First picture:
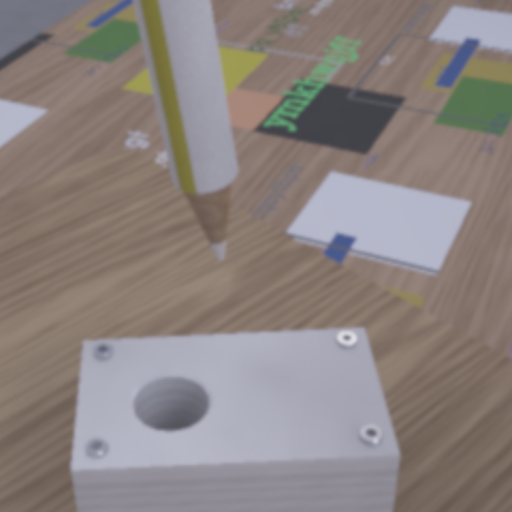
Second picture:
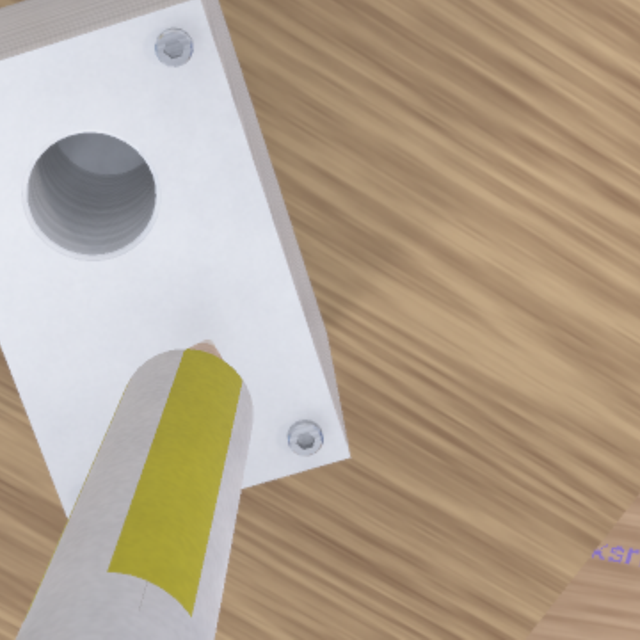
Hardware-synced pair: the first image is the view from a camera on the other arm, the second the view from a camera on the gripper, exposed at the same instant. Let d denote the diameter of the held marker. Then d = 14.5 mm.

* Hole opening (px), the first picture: (171, 401)
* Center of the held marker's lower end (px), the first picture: (221, 258)
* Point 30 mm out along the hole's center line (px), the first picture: (164, 303)
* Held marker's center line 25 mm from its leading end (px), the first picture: (204, 170)
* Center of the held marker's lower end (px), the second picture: (207, 344)
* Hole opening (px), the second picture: (91, 195)
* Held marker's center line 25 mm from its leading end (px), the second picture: (186, 415)
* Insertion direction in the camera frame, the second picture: [0.00, -0.26, 0.96]
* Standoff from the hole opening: 32.1 mm
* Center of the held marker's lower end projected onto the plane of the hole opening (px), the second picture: (207, 253)
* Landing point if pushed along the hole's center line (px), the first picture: (223, 361)
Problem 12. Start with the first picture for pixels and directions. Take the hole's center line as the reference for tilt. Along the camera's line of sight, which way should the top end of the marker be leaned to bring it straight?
Away from the camera
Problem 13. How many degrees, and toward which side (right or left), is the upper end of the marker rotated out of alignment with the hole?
8° to the left
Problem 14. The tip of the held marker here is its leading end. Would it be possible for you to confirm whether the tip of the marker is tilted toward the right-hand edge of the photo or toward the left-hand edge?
It is tilted toward the right-hand edge.
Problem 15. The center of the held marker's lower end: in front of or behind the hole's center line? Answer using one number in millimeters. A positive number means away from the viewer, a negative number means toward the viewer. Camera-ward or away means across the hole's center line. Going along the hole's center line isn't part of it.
13.2
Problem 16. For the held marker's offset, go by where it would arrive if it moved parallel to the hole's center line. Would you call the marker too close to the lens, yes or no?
No
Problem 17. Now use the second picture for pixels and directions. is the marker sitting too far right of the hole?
yes
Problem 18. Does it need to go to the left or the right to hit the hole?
left
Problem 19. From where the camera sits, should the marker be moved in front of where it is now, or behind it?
in front
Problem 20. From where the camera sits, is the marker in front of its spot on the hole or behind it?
behind
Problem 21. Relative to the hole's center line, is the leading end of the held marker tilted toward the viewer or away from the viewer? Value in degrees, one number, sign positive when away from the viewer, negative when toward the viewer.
6
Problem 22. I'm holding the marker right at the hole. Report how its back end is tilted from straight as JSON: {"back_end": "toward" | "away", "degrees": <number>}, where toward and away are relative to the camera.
{"back_end": "toward", "degrees": 6}
